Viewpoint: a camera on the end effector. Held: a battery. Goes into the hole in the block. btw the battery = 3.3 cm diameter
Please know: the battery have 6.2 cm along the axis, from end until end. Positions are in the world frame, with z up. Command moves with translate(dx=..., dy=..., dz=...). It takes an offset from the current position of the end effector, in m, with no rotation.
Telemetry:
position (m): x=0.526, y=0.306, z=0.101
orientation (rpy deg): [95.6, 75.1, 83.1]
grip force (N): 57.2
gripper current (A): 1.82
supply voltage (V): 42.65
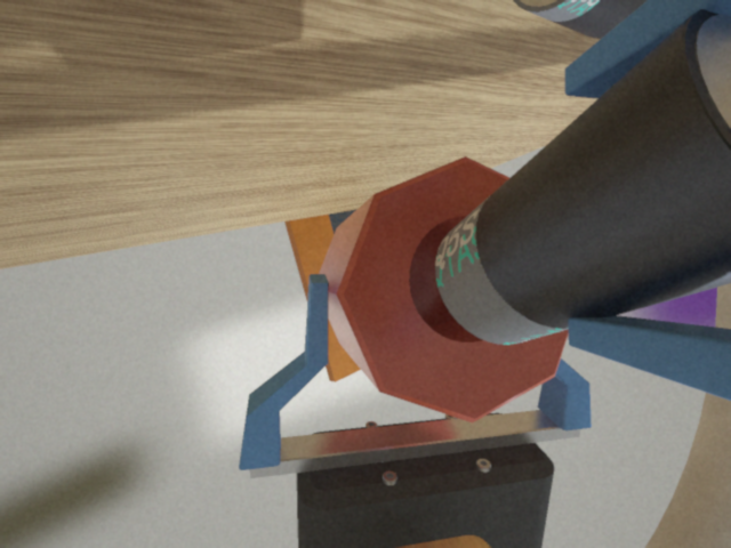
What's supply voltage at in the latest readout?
42.65 V
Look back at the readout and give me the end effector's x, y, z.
x=0.526, y=0.306, z=0.101
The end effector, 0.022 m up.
translate(dx=0.000, dy=0.000, dz=0.022)
